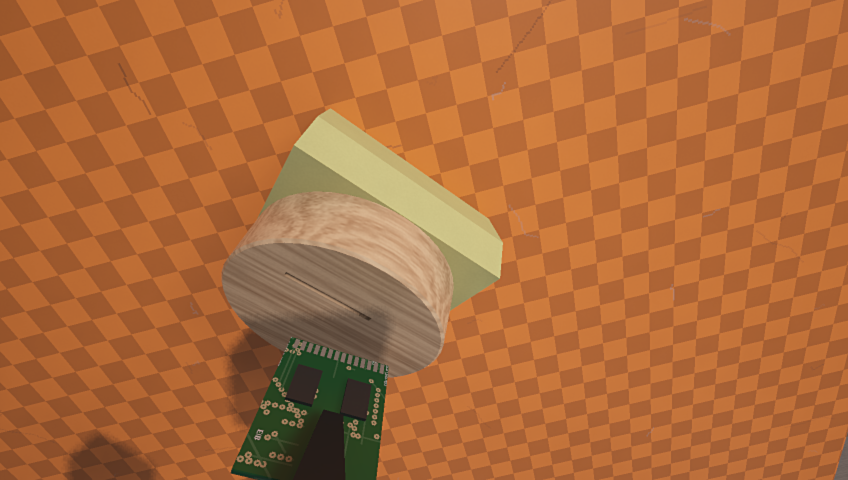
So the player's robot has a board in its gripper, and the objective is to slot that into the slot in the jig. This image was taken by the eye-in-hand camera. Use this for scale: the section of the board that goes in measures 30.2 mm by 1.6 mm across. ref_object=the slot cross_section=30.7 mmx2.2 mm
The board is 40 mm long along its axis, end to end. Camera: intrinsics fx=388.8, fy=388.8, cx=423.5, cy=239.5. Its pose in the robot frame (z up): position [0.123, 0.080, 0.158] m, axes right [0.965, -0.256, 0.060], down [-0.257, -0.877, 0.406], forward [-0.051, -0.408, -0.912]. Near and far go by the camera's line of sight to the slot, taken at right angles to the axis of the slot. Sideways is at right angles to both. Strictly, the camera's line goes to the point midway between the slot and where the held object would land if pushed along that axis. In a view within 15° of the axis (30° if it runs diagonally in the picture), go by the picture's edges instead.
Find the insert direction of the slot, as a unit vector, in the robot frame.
[0.33, 0.27, -0.90]
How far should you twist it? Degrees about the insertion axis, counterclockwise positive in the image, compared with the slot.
-14.1
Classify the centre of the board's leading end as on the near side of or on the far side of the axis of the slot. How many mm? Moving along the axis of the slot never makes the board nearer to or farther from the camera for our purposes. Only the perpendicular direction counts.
2.6 mm to the far side
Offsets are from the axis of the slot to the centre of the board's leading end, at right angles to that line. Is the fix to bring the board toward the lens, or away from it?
Toward the lens, 2.6 mm.
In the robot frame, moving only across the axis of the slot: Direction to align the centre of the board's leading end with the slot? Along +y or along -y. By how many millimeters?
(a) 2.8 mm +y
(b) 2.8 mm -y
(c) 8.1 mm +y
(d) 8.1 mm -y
c
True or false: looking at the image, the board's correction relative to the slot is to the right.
False
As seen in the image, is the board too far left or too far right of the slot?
Too far right
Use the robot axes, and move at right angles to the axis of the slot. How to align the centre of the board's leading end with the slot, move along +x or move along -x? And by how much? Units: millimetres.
6.2 mm -x
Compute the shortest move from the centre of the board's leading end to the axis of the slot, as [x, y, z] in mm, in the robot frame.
[-6.2, 8.1, 0.1]
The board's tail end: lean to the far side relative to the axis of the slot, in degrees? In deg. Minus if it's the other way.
-20.8
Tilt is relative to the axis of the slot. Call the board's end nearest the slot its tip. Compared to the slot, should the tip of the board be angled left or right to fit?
Right.
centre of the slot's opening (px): [328, 297]
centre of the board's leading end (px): [340, 353]
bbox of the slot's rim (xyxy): [283, 272, 371, 320]
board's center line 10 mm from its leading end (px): [333, 378]
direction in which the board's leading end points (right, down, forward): [0.00, -0.45, 0.89]
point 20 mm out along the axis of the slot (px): [302, 353]
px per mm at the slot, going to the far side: 1.7
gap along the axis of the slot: 14.7 mm
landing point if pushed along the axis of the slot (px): [356, 312]
